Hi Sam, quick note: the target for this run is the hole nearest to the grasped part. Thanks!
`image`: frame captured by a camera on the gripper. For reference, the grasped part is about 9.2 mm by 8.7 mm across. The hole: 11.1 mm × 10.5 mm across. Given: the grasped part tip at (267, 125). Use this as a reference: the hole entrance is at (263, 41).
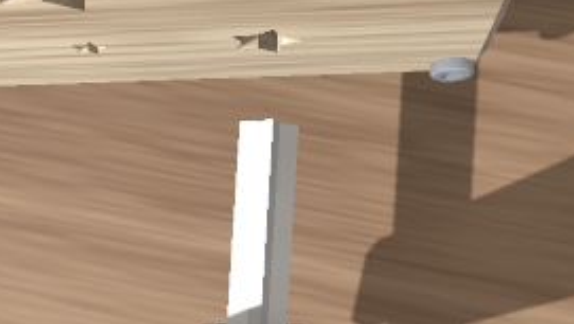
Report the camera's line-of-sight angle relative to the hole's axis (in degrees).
72.1

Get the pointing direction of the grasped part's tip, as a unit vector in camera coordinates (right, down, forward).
[0.06, -1.00, 0.04]

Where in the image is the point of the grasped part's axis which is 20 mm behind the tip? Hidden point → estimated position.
(259, 252)

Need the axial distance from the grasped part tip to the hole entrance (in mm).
10.8

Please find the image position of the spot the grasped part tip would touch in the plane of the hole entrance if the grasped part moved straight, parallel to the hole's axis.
(267, 56)

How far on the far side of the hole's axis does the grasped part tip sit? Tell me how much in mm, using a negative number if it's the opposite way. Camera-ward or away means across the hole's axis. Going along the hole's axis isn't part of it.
7.4

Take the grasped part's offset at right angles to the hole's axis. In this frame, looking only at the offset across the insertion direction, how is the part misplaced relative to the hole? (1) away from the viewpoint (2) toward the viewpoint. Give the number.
1

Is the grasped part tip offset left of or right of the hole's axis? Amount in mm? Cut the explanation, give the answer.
0.5 mm right

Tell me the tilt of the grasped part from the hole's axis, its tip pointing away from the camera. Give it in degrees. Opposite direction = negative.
-0.3
